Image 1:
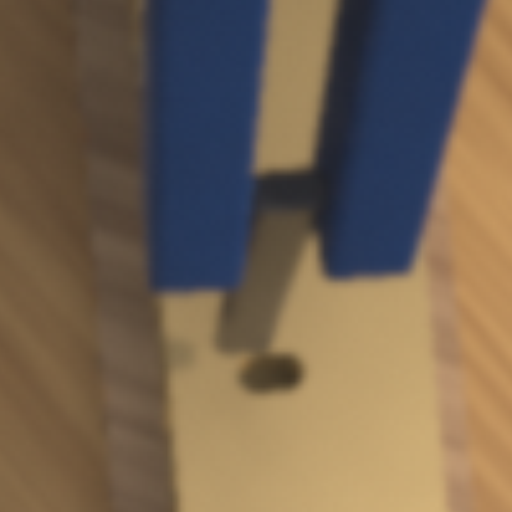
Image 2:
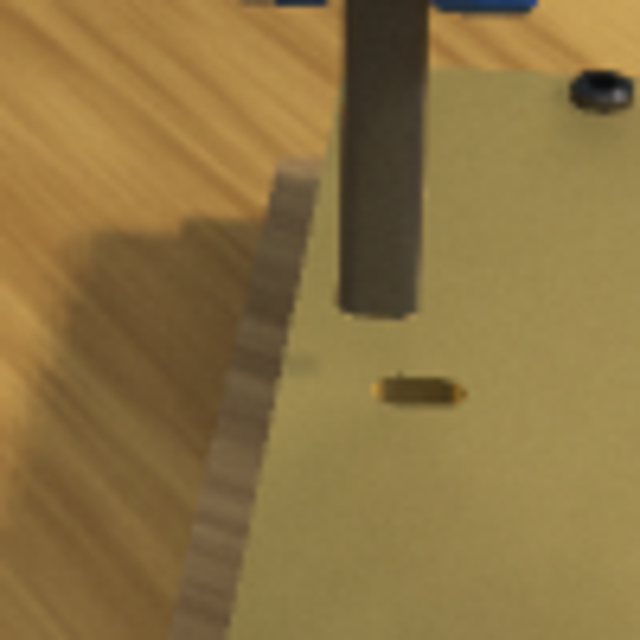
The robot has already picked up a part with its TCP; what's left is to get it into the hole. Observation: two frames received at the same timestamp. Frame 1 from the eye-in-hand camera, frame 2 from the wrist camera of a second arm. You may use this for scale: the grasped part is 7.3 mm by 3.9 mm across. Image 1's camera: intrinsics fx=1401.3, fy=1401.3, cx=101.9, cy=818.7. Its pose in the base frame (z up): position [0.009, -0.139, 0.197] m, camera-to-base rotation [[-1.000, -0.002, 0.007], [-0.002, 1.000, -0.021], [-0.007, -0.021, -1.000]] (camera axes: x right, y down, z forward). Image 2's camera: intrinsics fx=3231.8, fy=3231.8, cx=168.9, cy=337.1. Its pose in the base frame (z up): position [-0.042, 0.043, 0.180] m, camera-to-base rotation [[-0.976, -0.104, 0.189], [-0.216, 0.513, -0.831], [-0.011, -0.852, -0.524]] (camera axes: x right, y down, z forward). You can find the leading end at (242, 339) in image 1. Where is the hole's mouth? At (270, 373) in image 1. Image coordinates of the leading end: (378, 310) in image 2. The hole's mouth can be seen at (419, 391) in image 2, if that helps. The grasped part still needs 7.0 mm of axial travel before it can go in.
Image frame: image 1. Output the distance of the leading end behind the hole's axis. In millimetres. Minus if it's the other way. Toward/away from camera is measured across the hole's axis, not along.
0

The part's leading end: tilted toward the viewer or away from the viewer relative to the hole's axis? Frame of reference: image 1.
Away

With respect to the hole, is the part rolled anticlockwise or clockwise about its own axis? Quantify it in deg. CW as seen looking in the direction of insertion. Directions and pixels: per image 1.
0°

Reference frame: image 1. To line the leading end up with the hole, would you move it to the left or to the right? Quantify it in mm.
4 mm right

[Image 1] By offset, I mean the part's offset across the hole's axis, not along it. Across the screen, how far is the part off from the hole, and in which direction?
4 mm to the left
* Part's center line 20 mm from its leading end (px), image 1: (261, 276)
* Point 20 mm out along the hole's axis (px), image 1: (291, 310)
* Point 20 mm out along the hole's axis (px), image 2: (426, 194)
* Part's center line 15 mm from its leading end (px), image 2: (382, 164)
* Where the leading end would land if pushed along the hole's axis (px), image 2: (376, 377)
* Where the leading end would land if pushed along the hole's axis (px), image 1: (237, 359)
